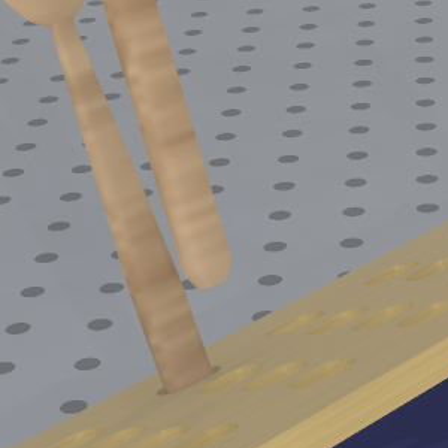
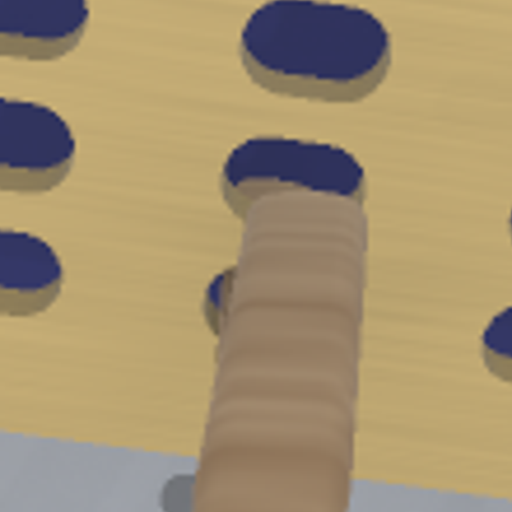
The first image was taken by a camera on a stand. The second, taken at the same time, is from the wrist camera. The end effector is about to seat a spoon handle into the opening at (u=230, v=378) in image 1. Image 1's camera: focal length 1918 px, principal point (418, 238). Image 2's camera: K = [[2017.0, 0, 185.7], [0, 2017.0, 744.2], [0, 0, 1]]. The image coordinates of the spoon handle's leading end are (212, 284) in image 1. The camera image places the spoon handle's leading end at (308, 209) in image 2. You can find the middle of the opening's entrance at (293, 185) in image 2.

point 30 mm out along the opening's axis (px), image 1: (183, 244)
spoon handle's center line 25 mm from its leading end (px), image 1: (178, 167)
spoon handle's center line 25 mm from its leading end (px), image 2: (295, 311)
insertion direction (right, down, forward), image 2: [0.04, -0.60, 0.80]
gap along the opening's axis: 21.0 mm
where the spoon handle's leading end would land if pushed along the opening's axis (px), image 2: (307, 135)
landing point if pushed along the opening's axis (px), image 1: (245, 378)
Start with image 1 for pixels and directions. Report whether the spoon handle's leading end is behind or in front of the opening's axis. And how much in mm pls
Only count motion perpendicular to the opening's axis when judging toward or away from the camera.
5.1 mm in front
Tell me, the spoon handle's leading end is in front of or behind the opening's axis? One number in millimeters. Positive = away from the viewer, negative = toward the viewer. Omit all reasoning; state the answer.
-5.1
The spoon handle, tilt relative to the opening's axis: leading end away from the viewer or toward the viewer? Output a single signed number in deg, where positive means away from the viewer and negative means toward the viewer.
-1
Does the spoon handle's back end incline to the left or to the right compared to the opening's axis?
right
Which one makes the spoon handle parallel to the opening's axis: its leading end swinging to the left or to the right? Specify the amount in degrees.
3° right
